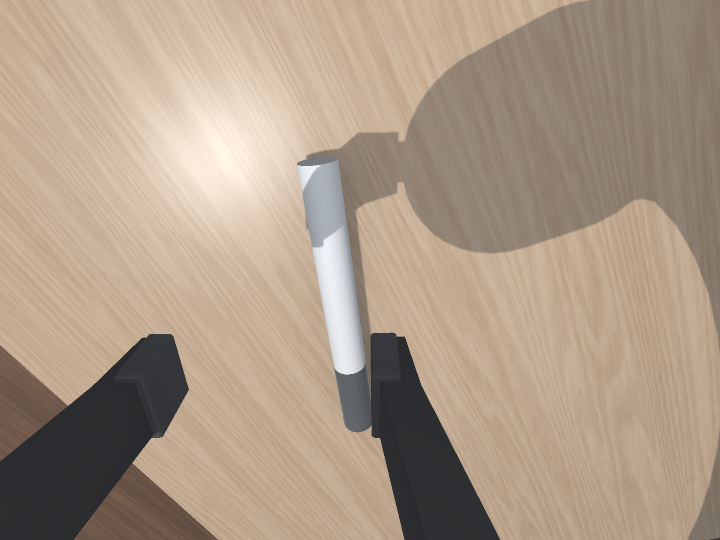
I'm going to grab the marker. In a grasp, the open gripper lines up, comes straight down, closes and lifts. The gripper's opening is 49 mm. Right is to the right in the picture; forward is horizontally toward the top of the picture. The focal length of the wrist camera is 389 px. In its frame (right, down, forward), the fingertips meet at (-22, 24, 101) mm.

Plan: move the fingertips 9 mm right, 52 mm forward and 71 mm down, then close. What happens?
The fingers miss it, and close on air.

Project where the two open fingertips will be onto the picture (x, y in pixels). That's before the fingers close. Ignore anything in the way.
(260, 118) and (396, 116)

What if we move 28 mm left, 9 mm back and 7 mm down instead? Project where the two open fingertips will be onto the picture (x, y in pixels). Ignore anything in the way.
(103, 370) and (273, 370)

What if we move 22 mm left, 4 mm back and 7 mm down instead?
(119, 355) and (292, 354)
